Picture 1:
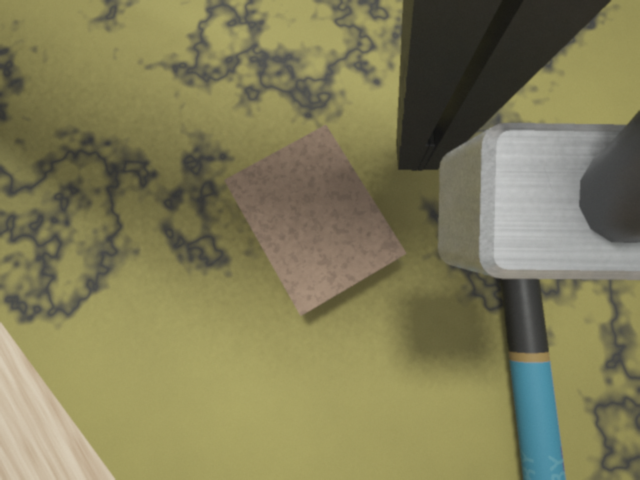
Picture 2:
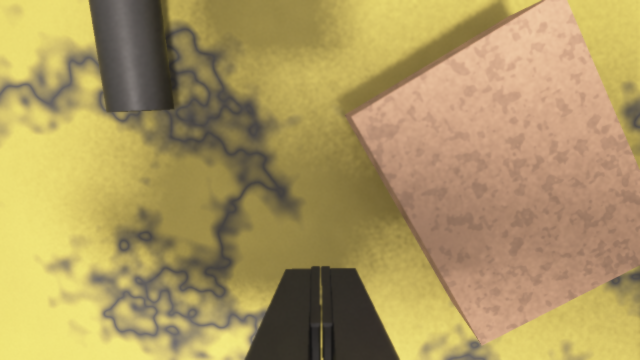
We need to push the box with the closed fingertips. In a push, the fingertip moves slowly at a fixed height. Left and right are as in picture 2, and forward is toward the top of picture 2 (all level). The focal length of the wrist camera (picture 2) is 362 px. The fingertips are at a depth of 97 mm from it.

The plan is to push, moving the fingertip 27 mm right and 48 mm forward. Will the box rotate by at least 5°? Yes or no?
Yes

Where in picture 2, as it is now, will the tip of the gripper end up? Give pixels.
(433, 104)
